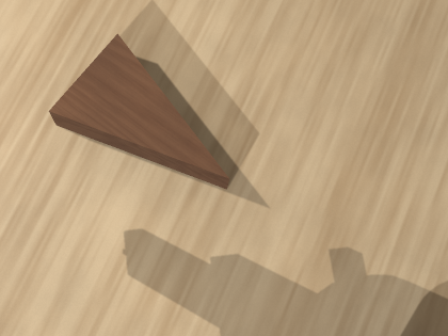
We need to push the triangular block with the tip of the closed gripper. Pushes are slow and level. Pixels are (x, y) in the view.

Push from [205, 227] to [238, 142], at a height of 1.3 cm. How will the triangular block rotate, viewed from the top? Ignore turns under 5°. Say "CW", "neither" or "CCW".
CCW
